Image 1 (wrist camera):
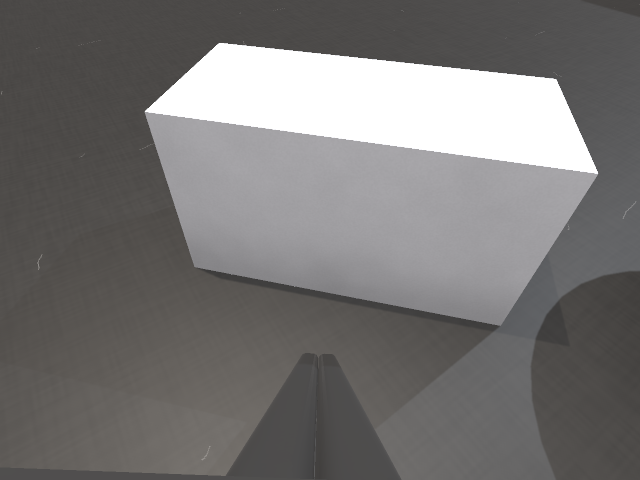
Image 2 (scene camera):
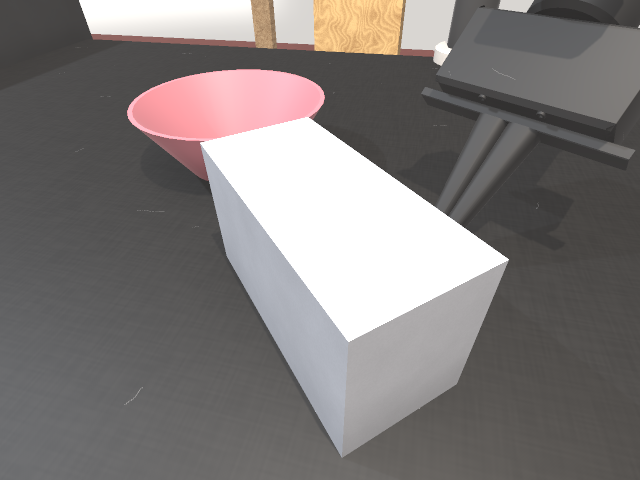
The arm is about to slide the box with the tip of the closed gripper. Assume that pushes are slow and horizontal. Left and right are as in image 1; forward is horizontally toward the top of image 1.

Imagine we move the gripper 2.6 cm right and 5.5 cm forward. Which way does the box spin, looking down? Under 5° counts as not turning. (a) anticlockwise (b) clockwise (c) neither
a

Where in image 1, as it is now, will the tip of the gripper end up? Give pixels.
(374, 256)

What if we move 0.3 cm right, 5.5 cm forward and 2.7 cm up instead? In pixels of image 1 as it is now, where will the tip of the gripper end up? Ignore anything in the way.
(326, 213)

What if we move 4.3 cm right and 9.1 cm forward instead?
(398, 206)
